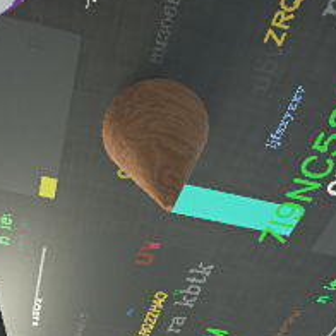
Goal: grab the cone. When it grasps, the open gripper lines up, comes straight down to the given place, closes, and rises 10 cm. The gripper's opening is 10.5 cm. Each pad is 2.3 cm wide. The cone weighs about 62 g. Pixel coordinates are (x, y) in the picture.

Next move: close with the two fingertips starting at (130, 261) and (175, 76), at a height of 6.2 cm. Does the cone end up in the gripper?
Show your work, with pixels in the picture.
Way in: clear.
The fingers overlap it by 2.3 cm from their tips.
Width at the pads: 1.9 cm
Once gripped, the pads press on it about 20° from head-on.
Weight: about 62 g
Center of mass: (158, 147), 0.2 cm horizontally from the middle of where it's gripped
The pads can hold that.
Answer: Yes.
